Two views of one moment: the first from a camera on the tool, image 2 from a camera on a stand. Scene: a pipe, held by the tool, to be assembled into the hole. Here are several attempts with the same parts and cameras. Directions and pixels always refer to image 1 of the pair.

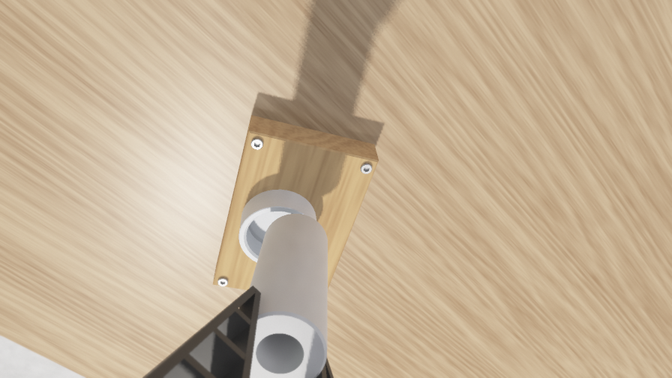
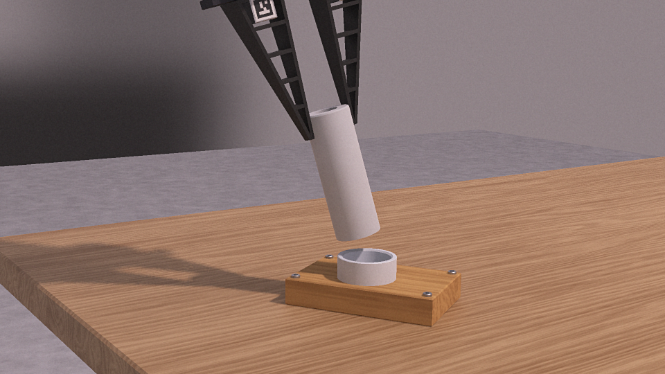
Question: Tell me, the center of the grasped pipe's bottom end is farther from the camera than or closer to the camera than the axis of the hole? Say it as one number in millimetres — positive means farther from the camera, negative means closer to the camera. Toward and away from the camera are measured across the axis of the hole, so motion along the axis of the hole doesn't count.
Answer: -8
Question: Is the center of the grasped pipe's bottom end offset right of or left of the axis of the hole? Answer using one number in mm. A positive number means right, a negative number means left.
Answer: 9
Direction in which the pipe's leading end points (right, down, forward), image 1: [-0.01, -0.32, 0.95]

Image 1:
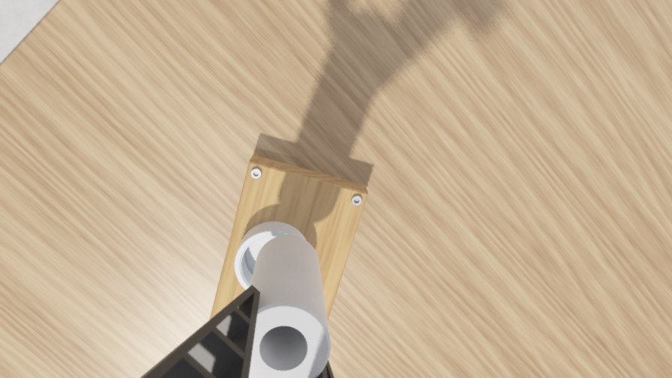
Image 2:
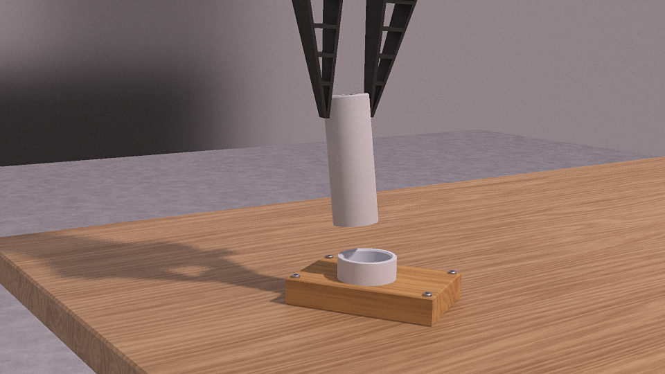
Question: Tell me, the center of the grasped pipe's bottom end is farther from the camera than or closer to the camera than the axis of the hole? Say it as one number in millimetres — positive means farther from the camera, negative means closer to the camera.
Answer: -11
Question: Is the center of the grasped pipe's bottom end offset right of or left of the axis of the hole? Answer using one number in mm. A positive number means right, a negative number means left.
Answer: 8
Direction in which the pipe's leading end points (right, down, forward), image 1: [-0.08, -0.17, 0.98]

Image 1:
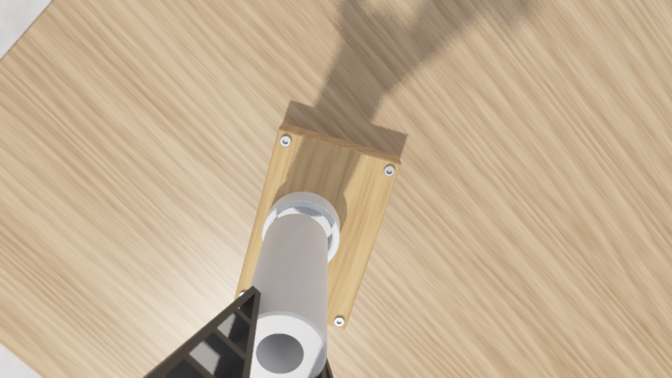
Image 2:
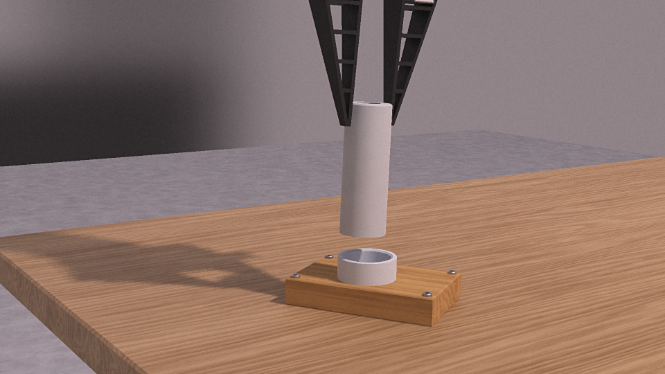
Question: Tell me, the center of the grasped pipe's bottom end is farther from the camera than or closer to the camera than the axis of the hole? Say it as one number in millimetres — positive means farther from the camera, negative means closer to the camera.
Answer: -3
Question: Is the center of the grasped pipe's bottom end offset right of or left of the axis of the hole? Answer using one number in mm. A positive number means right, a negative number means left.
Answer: -2
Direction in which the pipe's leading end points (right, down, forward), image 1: [-0.01, -0.32, 0.95]

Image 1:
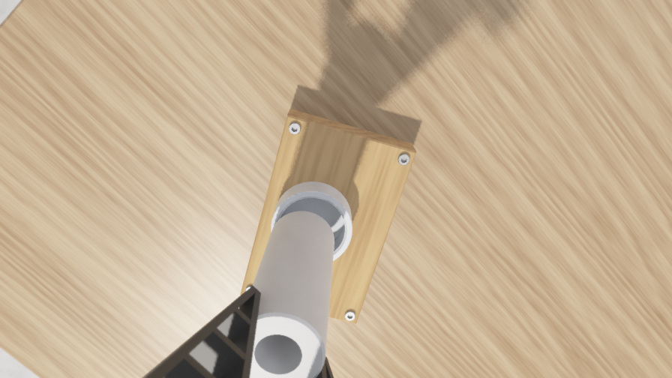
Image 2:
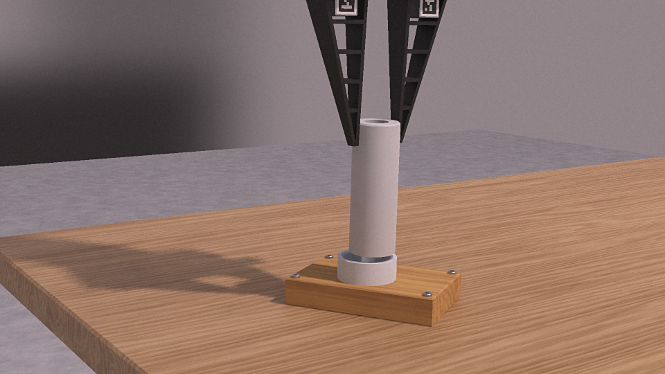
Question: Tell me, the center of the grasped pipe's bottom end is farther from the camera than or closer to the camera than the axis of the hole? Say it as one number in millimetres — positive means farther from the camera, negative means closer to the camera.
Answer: 4
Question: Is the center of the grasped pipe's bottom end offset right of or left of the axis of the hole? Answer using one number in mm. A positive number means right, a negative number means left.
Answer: -4
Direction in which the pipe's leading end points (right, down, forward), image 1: [0.03, -0.34, 0.94]
